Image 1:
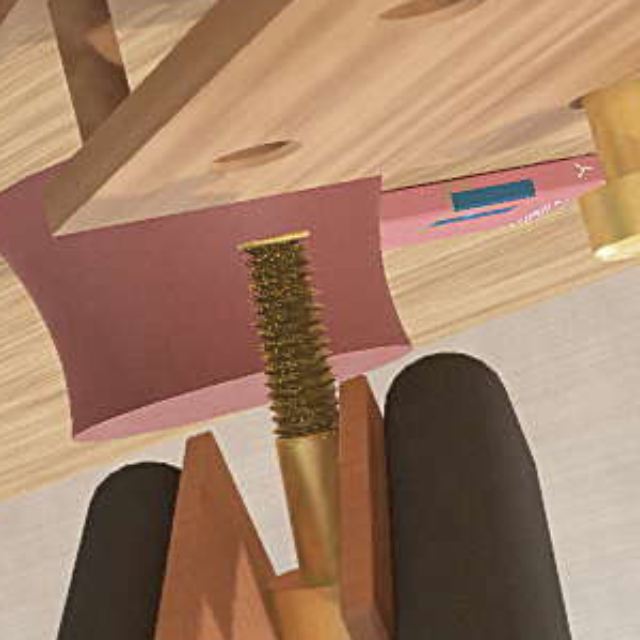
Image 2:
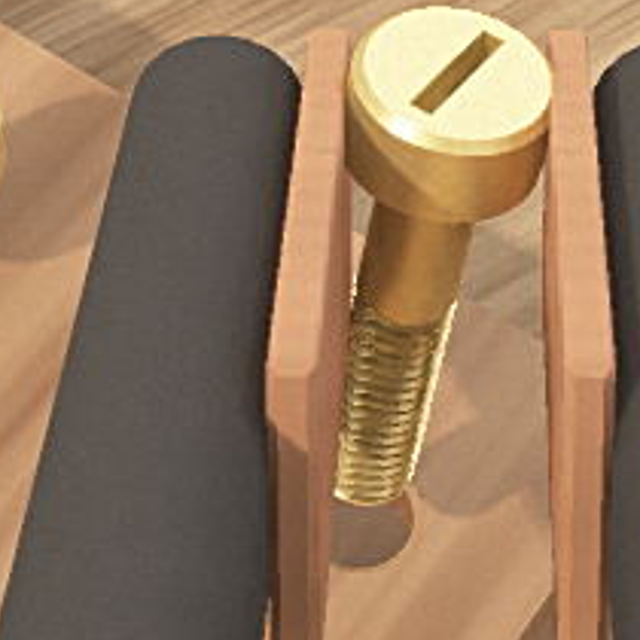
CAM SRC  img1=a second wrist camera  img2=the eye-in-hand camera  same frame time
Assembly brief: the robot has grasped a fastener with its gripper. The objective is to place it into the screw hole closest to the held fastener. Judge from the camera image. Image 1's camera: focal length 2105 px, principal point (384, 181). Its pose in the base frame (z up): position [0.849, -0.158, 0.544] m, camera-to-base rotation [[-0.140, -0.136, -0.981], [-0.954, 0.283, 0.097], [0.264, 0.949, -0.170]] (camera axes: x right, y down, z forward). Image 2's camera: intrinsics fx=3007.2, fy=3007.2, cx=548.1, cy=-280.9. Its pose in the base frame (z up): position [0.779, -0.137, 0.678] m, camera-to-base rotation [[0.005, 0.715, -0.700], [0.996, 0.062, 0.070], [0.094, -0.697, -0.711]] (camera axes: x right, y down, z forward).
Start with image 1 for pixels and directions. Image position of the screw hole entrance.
(253, 157)

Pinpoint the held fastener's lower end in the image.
(272, 236)

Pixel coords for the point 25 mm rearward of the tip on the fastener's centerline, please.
(331, 546)

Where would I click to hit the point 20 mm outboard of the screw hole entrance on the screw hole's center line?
(317, 398)

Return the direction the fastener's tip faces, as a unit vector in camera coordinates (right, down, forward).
[-0.19, -0.98, -0.01]

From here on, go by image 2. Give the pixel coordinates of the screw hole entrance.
(359, 511)

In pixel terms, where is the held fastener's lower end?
(363, 468)

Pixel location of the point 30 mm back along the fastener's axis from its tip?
(449, 106)

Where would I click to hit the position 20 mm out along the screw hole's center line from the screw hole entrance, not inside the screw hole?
(376, 333)

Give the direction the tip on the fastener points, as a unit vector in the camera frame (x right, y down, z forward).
[-0.19, 0.80, 0.57]

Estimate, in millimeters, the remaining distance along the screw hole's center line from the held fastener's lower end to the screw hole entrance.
7 mm

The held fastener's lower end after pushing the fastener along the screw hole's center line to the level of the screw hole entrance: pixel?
(357, 525)

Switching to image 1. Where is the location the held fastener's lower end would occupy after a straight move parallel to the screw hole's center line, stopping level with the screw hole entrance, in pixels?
(251, 155)

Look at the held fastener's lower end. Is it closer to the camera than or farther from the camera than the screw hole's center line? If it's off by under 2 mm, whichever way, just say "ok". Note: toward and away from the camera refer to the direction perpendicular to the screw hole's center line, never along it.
ok

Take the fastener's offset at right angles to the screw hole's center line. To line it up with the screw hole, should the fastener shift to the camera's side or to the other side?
the other side

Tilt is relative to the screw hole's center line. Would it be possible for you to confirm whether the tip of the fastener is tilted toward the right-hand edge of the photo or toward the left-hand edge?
It is tilted toward the right-hand edge.

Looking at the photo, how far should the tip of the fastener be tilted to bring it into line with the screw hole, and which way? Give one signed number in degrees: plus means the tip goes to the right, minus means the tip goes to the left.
-4°

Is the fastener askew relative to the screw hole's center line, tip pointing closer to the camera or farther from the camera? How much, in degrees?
Closer, 10 degrees

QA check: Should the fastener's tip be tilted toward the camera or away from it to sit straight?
The tip should be tilted 10° away from the camera.

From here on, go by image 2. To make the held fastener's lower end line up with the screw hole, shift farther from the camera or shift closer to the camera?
Farther
